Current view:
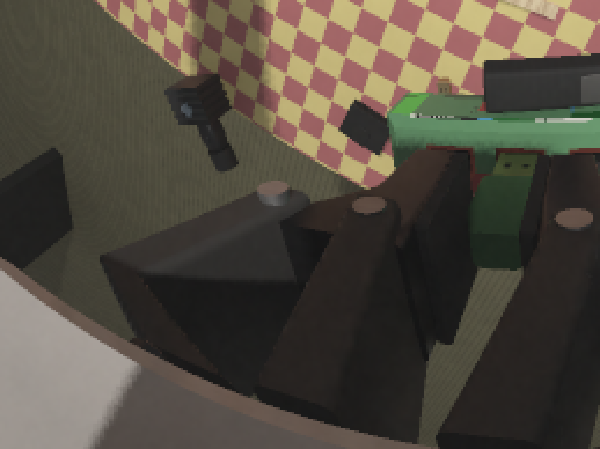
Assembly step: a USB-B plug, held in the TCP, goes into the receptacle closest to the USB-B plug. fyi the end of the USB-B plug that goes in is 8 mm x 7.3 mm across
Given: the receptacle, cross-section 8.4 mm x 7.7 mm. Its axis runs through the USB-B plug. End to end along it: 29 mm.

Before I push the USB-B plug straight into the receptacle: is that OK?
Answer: Yes. It's lined up and straight, so guide it straight in.

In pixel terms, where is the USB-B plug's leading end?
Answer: (521,168)

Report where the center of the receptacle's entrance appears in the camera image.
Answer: (521,168)

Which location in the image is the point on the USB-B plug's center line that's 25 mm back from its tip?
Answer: (501,237)

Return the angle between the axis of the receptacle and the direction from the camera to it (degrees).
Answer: 29 degrees

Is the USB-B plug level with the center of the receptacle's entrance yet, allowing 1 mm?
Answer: yes

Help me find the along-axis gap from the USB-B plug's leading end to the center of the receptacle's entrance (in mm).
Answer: 0 mm

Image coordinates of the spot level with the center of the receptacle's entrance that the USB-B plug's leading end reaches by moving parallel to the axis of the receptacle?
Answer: (521,168)
